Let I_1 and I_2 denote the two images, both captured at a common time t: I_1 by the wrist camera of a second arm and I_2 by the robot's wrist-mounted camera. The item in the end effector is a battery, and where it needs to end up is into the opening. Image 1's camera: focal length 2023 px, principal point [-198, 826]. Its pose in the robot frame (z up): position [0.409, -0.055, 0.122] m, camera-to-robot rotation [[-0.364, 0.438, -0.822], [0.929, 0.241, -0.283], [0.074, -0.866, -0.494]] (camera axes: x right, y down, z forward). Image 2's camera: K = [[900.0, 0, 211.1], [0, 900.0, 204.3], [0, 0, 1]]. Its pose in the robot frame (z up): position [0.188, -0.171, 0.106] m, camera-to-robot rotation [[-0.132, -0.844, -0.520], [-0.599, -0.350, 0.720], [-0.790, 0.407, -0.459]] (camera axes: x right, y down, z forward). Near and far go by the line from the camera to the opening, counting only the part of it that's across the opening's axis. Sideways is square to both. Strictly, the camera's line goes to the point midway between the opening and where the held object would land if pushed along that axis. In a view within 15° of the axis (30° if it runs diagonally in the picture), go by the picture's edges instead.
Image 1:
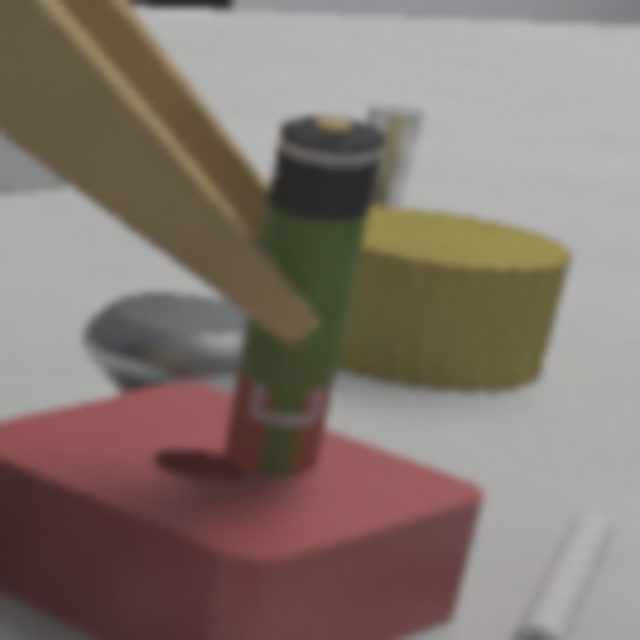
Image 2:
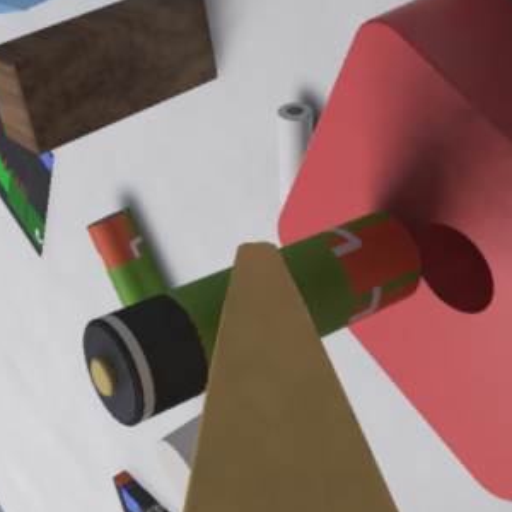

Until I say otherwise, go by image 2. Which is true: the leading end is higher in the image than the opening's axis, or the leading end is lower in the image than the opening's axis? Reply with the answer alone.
Higher
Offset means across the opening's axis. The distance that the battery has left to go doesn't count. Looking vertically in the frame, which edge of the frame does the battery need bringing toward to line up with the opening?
The bottom edge
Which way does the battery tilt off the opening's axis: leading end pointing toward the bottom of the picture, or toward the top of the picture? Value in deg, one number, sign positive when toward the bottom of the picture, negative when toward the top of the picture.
6
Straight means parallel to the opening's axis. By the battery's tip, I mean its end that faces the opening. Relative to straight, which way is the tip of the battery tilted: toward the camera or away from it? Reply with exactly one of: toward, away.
away
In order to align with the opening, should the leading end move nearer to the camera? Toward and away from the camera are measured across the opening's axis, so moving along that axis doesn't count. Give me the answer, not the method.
Yes
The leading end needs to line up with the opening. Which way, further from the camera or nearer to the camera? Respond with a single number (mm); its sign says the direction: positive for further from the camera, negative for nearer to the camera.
-7.7
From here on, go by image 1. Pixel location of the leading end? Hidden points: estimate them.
[270, 457]
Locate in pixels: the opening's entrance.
[199, 464]
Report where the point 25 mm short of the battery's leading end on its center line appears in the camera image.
[299, 302]
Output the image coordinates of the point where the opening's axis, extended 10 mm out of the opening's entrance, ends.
[211, 401]
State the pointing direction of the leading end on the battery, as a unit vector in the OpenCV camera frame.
[-0.03, 0.79, 0.62]
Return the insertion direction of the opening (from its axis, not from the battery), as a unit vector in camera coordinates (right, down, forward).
[-0.07, 0.87, 0.49]
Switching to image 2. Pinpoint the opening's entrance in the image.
[452, 269]
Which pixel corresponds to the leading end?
[388, 255]
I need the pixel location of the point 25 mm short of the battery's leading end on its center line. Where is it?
[263, 308]
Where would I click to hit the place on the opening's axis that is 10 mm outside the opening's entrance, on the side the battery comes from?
[406, 299]
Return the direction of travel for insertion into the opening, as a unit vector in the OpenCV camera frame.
[0.79, -0.41, 0.46]
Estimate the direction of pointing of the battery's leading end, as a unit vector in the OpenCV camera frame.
[0.81, -0.27, 0.53]
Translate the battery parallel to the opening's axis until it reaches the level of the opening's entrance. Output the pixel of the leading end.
[400, 247]
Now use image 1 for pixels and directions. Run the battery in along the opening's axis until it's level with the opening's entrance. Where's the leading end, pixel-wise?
[267, 474]
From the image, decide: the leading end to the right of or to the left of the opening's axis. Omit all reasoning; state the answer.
Right
